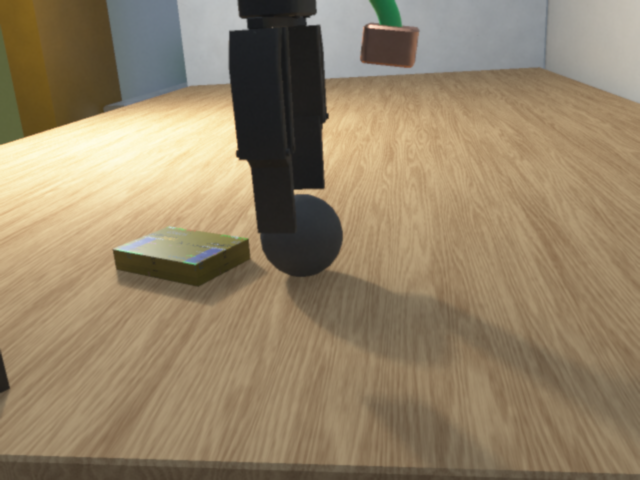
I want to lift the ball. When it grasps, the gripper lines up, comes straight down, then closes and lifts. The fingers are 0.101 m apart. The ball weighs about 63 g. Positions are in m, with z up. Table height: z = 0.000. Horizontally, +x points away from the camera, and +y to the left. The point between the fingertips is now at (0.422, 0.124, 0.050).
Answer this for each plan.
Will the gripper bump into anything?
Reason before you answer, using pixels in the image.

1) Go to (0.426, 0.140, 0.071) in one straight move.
Path of the gripper's tip: (295, 207) to (269, 178)
Height above the table: 0.050 m to 0.071 m
Nothing is in the way.
Answer: No.
